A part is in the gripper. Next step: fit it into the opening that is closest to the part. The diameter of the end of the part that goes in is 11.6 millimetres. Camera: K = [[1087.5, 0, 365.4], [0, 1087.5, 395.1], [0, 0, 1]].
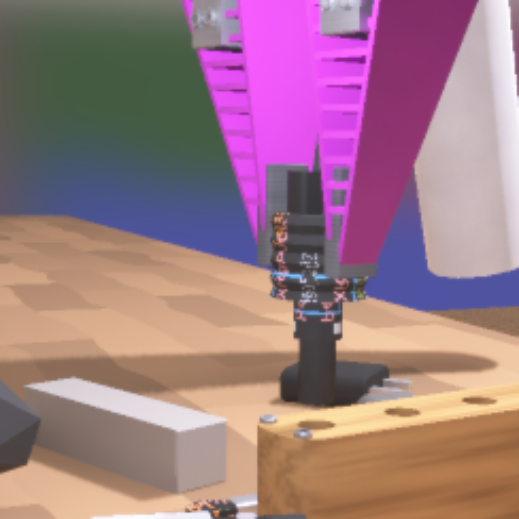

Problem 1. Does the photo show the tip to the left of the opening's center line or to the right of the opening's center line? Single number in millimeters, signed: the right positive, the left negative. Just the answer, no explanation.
0
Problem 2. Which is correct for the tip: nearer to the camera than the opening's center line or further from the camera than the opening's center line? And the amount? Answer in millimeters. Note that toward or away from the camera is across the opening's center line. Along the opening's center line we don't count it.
Can't tell exactly from this view: probably between 8 mm nearer and 3 mm further. I'd look again from closer, or from another side.
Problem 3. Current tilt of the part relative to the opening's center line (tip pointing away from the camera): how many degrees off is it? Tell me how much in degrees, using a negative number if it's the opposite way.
0
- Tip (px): [316, 401]
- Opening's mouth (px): [316, 424]
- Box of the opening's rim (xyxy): [296, 419, 335, 429]
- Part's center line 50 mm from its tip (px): [319, 239]
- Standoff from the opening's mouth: 7 mm
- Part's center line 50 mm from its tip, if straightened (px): [319, 239]
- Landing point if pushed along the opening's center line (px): [316, 424]
